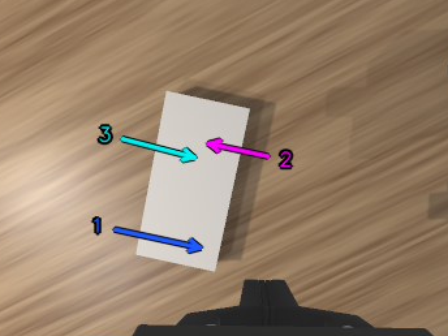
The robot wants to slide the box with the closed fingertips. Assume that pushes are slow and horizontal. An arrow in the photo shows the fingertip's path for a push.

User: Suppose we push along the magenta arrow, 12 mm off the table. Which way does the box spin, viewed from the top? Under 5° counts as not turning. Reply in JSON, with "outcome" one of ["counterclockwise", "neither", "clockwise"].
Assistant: {"outcome": "counterclockwise"}
